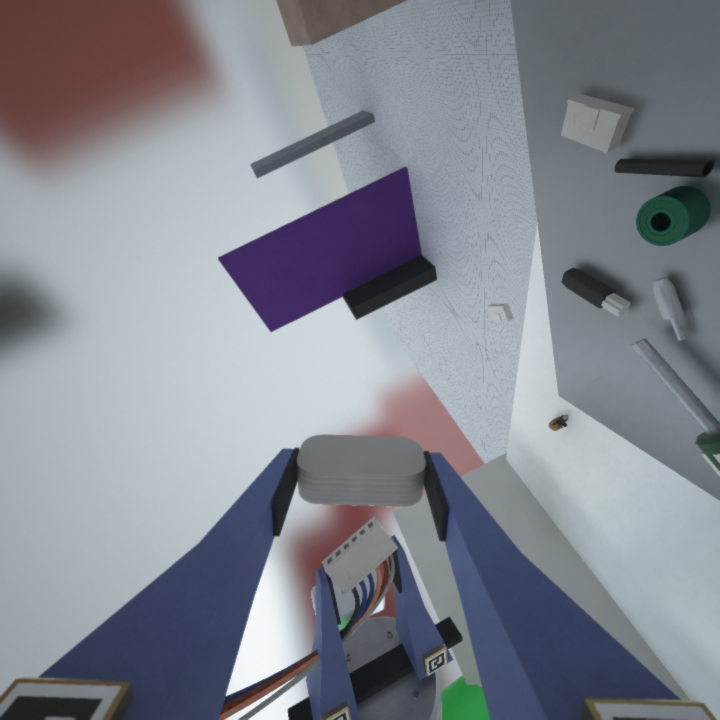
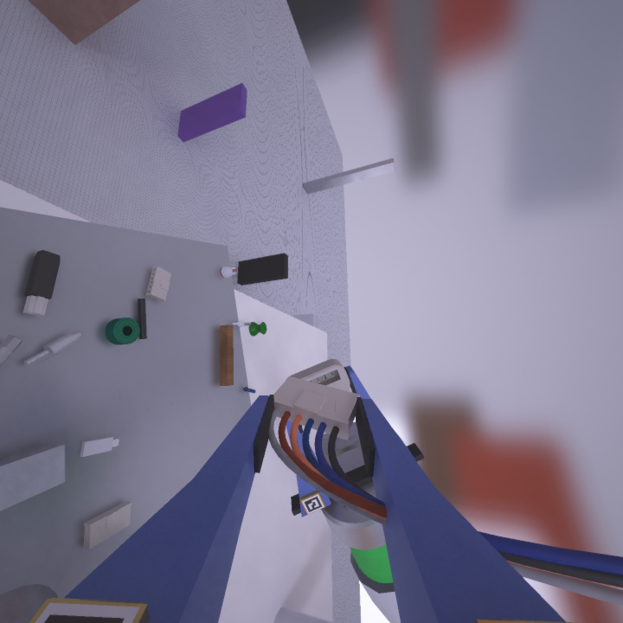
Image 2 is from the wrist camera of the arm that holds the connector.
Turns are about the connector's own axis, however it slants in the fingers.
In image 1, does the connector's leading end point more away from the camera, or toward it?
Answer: toward
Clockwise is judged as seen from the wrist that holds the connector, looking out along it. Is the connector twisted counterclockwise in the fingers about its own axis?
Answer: yes
